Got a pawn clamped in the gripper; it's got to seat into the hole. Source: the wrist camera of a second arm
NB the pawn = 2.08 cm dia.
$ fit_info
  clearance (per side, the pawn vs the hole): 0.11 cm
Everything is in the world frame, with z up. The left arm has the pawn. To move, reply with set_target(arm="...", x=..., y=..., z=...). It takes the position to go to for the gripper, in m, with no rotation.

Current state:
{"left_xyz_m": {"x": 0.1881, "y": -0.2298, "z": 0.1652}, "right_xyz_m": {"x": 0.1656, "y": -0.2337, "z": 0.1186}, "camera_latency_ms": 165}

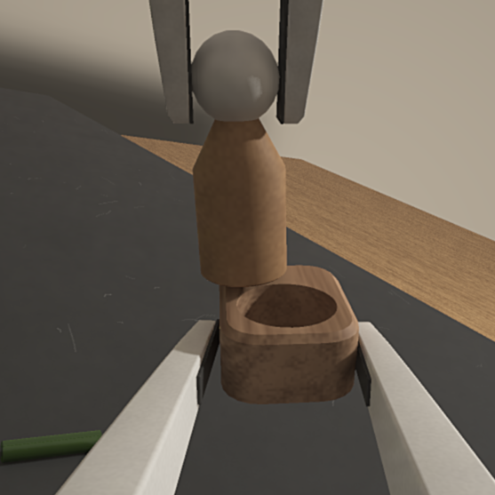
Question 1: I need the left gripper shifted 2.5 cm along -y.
set_target(arm="left", x=0.1881, y=-0.2548, z=0.1652)
